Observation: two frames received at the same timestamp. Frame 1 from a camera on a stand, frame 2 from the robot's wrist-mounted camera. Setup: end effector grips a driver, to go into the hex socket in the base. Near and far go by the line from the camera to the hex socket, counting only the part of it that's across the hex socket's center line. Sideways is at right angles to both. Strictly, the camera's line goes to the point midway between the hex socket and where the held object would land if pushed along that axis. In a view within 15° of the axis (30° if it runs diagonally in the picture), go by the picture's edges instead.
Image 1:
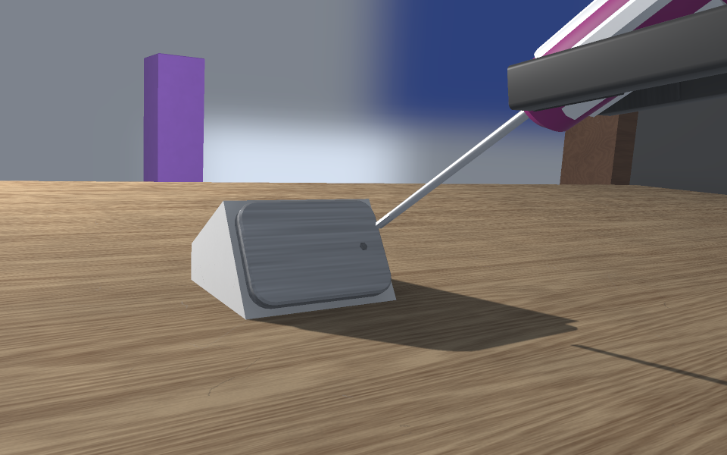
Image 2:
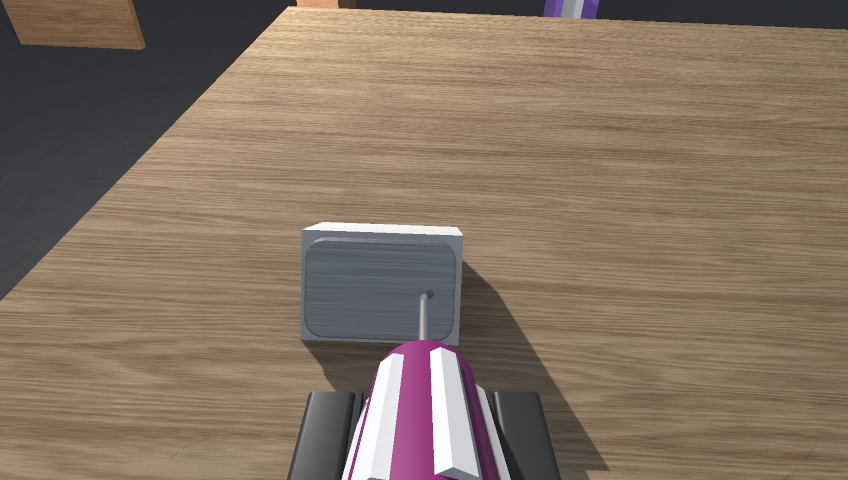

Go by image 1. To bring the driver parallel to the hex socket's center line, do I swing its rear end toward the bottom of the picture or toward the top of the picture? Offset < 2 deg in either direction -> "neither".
neither

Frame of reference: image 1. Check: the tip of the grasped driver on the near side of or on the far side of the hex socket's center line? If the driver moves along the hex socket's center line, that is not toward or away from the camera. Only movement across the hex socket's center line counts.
near side

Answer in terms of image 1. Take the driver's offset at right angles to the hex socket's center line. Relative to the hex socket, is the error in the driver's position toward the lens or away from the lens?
Toward the lens

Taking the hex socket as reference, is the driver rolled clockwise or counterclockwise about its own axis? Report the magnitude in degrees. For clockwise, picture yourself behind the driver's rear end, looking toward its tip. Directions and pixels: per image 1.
Hard to tell from this view: probably between 22 deg clockwise and 8 deg counterclockwise. I'd look again from closer, or from another side.

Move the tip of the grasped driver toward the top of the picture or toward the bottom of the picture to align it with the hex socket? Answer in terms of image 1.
down

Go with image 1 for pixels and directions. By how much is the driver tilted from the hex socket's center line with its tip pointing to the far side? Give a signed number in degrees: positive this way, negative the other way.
0
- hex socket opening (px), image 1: (363, 246)
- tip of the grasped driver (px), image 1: (378, 225)
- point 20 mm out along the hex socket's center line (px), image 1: (390, 226)
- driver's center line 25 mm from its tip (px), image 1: (415, 197)
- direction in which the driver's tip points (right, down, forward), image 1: [-0.50, 0.39, 0.77]
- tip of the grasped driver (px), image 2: (424, 297)
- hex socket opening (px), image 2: (429, 294)
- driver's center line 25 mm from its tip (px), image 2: (424, 314)
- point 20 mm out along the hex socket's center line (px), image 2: (429, 306)
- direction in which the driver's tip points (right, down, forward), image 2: [0.00, -0.10, 0.99]
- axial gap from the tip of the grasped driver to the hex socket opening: 16.1 mm
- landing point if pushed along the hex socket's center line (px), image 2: (424, 288)
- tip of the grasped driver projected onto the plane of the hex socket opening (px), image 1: (357, 241)

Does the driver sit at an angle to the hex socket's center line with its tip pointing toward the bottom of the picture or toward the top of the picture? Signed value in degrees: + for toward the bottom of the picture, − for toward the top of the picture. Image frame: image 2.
0
